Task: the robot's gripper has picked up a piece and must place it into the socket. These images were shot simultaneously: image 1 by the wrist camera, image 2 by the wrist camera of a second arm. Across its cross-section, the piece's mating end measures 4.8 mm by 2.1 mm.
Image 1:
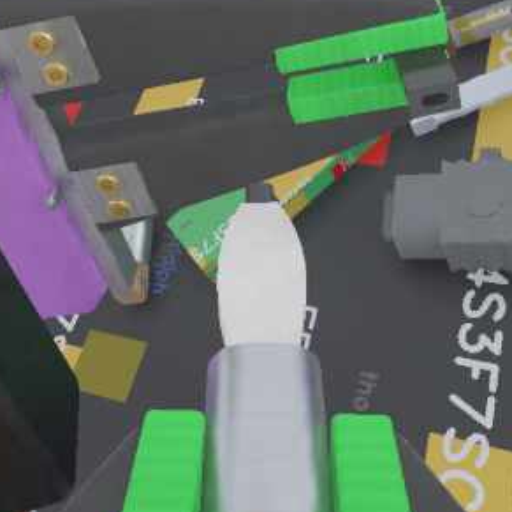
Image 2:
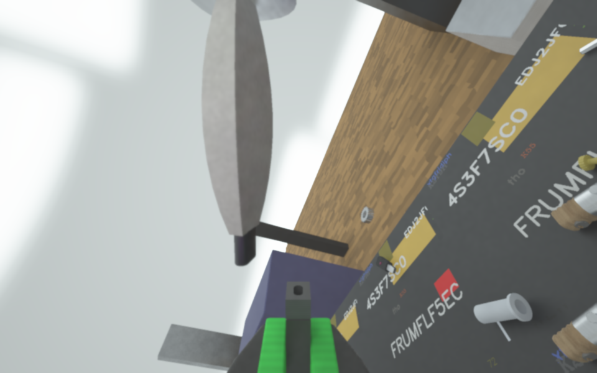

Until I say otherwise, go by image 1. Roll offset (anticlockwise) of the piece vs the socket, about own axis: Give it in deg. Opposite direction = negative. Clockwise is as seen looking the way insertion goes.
-15
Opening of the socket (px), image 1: (435, 99)
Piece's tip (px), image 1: (259, 187)
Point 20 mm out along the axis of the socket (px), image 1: (459, 163)
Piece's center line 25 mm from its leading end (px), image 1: (262, 305)
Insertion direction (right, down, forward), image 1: [-0.02, -0.51, 0.86]
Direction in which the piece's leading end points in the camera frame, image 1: [-0.02, -0.52, 0.85]
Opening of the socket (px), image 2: (298, 290)
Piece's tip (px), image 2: (245, 259)
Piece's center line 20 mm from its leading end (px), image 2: (242, 125)
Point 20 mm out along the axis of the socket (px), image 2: (298, 224)
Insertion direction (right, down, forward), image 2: [0.00, 0.99, 0.16]
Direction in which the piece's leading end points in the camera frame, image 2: [-0.01, 0.99, 0.16]
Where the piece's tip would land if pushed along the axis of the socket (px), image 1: (257, 104)
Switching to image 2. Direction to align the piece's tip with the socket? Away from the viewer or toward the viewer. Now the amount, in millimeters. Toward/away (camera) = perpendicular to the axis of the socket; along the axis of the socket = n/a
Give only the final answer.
34 mm away
